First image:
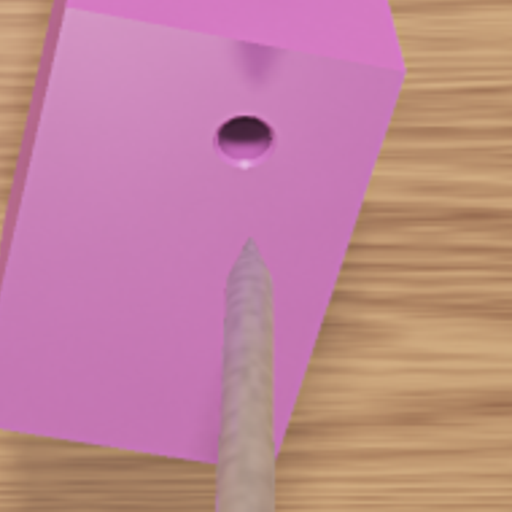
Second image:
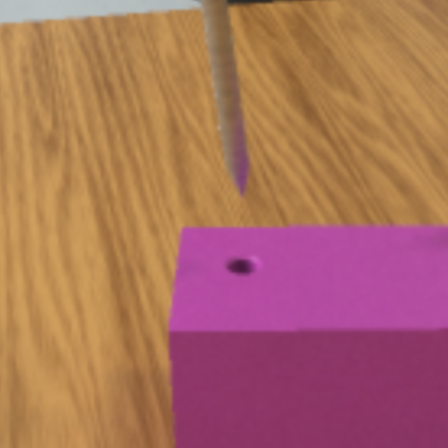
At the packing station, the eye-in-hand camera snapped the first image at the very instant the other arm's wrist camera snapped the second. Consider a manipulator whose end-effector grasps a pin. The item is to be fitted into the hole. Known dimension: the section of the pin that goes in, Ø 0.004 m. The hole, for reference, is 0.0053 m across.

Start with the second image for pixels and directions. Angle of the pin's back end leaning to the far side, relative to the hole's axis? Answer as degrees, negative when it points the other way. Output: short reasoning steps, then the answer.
If it were straight, the pin would be seen about 62° from end-on
It's seen about 57° from end-on
Its back end leans 62 - 57 = 5° to the near side, so its tip points to the far side
Final answer: -5
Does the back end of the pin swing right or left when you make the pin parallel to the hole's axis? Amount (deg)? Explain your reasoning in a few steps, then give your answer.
Tip at (242, 195)
30 mm back along its center line: (218, 30)
If it were straight, that would be at (237, 23)
The difference has a component of 19.5 px left
At about 6.55 px/mm, that's 19.5 / 6.55 = 3.0 mm
Its back end leans asin(3.0 / 30) = 6° that way, so its tip points right
Final answer: Right, 6°
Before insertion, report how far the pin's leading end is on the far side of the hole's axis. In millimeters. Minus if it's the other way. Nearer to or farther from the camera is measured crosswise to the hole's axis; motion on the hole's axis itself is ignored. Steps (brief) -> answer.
The second image: tip at (242, 195), hole at (243, 264)
The first image: tip at (250, 240), hole at (244, 141)
Let g be the gap along the axis, d the offset away from the second image's camera, and s the offset to the right in the second image
s ≈ 0.1 mm
In the second image it looks 11.5 mm out along the axis: 0.86 g + 0.51 d = 11.5
In the first image it looks -0.1 mm across the axis (right is positive): 0.97 d - 0.26 s = -0.1
Solving: g = 13.4 mm, d = -0.1 mm
Final answer: -0.1
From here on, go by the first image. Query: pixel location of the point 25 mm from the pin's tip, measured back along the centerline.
(246, 455)
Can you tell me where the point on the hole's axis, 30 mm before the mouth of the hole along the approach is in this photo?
(262, 390)
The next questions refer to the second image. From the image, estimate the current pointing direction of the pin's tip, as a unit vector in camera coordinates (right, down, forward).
[0.08, 0.82, 0.57]
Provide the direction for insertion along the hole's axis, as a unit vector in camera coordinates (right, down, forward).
[-0.01, 0.87, 0.49]
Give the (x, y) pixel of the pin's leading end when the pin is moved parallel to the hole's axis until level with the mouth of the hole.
(243, 265)
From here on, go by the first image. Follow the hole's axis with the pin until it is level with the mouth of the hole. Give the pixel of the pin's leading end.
(243, 142)
